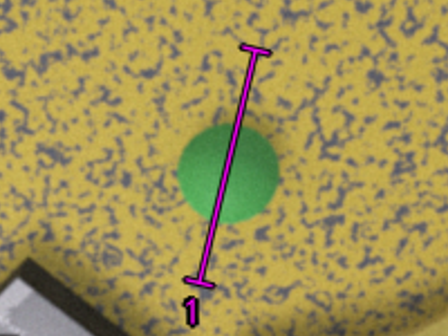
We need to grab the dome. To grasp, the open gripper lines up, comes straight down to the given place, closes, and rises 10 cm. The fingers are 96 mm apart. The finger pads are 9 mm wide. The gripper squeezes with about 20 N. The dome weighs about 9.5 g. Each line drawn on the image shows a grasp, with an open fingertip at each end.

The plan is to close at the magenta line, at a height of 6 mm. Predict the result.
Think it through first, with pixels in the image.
Open fingertips: (199, 282) and (255, 50)
Way in: clear.
The fingers overlap it by 14 mm from their tips.
Width at the pads: 37 mm
Once gripped, the pads press on it about 20° from head-on.
Weight: about 9.5 g
Center of mass: (229, 179), 2 mm horizontally from the middle of where it's gripped
The pads can hold that.
Answer: It's held firmly, and lifts cleanly.
